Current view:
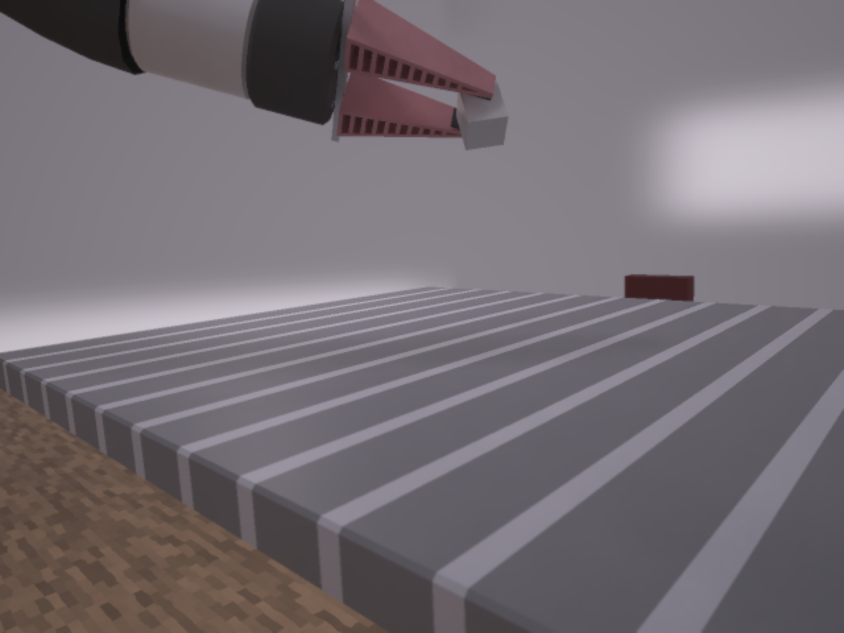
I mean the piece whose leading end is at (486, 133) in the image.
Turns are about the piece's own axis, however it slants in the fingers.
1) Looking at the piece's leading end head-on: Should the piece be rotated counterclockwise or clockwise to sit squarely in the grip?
clockwise
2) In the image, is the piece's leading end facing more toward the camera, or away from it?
toward
